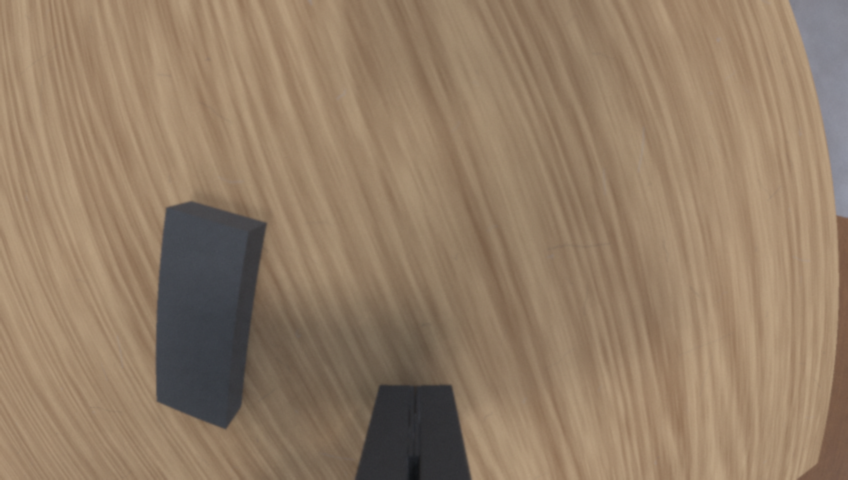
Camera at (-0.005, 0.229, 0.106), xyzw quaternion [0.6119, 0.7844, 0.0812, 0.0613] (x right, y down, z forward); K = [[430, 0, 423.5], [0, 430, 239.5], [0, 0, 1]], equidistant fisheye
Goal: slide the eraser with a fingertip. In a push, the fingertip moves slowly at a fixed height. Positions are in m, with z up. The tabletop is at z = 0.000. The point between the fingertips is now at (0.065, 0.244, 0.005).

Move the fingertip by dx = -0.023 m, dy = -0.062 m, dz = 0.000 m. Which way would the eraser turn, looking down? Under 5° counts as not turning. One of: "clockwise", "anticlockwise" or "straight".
anticlockwise

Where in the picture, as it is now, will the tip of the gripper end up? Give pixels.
(211, 288)
